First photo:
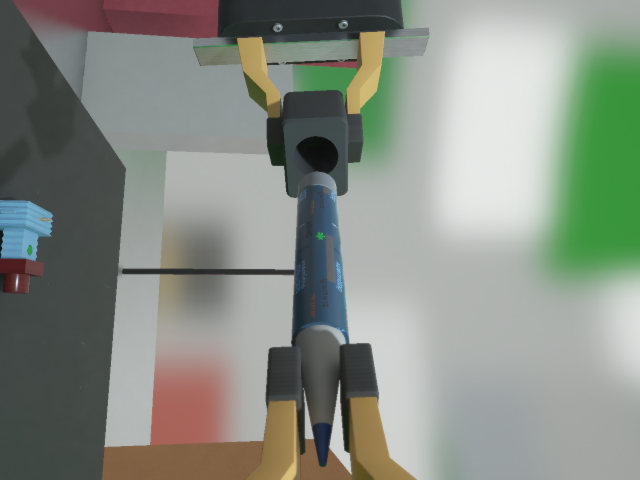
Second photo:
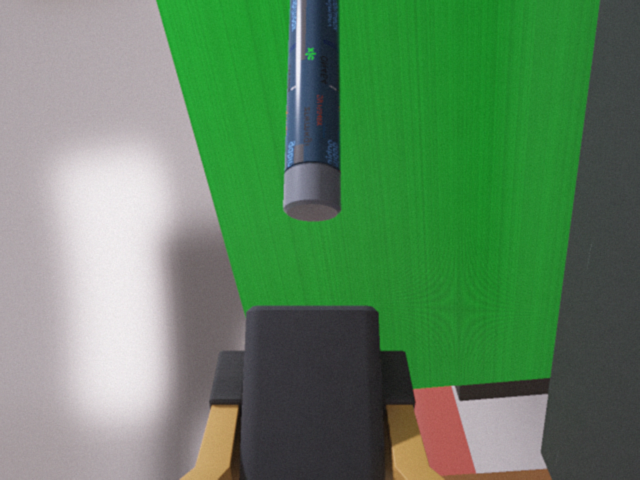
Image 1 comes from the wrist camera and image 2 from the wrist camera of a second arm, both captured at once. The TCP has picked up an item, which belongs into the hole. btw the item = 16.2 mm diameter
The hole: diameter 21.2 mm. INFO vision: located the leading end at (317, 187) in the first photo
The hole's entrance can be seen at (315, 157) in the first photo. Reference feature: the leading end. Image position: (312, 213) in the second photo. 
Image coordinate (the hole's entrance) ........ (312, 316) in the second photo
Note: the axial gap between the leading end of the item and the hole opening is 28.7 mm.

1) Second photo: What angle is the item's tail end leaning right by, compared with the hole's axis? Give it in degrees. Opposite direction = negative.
1
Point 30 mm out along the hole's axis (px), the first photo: (317, 189)
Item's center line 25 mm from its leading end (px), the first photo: (317, 220)
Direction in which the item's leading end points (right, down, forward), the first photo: [0.00, -0.57, 0.82]
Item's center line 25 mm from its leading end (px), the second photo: (313, 133)
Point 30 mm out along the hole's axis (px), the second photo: (312, 208)
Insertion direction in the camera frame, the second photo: [0.00, 0.95, -0.30]
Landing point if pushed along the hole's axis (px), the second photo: (312, 316)
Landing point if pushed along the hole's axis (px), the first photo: (315, 157)
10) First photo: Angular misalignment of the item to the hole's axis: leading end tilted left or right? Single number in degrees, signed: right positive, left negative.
1
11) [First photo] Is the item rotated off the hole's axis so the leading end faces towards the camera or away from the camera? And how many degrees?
0 deg
